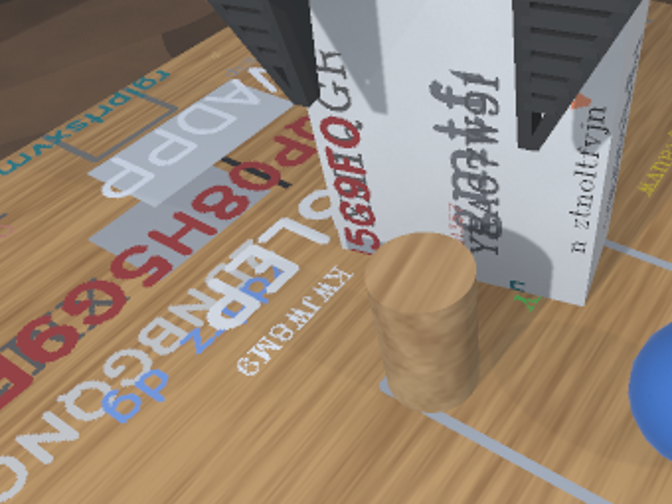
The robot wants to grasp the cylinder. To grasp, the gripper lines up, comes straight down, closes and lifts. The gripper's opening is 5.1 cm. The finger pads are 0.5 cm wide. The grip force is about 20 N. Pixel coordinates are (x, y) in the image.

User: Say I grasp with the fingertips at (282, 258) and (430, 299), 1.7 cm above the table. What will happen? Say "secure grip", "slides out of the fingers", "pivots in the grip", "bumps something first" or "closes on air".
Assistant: bumps something first
